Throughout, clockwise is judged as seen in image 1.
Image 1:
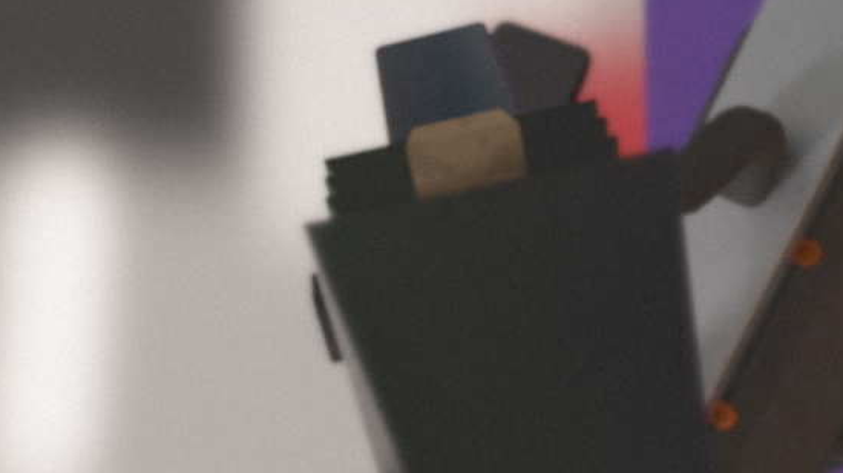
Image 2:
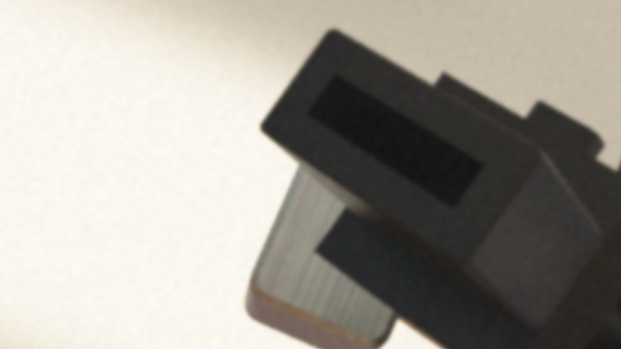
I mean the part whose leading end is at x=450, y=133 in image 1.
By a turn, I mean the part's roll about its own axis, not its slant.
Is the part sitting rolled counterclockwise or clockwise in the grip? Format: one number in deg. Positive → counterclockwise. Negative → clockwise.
+13

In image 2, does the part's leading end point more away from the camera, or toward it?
toward
